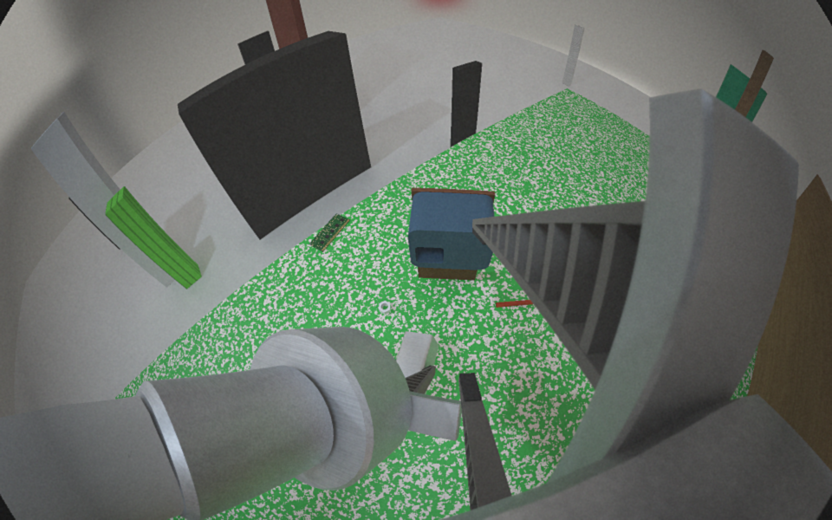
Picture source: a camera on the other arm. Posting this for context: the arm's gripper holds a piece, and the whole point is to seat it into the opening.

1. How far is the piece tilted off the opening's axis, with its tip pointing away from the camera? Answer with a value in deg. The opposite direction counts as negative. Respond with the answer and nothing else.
4
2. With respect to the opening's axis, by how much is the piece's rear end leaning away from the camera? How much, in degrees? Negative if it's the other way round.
-4
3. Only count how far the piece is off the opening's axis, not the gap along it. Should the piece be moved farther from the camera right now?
Yes
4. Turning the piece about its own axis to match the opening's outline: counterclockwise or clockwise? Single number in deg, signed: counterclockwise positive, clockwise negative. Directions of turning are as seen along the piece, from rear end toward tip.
-16
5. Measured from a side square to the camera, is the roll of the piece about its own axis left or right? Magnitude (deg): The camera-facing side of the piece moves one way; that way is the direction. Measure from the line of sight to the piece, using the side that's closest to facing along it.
Left, 22°
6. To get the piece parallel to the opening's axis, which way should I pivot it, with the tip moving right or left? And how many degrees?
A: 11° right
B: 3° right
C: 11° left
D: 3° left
C
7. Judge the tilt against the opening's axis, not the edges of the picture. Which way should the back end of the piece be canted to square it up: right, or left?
It should be canted right.
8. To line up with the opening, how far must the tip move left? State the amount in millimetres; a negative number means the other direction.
-0.8
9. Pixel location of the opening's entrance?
[429, 255]
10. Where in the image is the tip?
[422, 339]
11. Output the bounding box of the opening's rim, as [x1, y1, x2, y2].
[414, 246, 444, 263]
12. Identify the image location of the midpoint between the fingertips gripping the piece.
[415, 366]
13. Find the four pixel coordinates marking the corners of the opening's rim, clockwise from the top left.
[414, 246], [444, 248], [443, 263], [416, 262]
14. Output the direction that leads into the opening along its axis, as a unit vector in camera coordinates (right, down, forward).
[0.08, -0.85, 0.53]
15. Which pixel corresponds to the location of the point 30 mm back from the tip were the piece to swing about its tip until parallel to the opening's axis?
[419, 372]
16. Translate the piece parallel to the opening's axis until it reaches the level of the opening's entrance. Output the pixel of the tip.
[429, 251]
